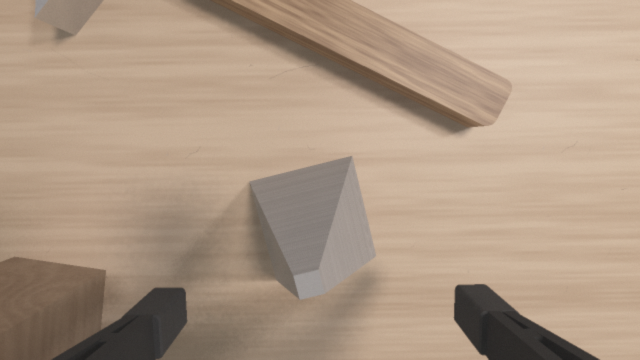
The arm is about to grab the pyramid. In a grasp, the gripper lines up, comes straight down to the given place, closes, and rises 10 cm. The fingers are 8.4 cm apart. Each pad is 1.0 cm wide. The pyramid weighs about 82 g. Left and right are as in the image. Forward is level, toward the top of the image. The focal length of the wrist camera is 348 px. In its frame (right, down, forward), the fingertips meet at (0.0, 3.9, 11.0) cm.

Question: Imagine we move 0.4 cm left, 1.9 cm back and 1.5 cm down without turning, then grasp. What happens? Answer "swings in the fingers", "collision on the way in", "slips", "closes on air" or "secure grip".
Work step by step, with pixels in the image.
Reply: Open fingertips: (195, 336) and (425, 334)
Their height above the table: 5.5 cm
Way in: clear.
Between the pads: nothing. They close 1.3 cm to the side of it.
Answer: closes on air
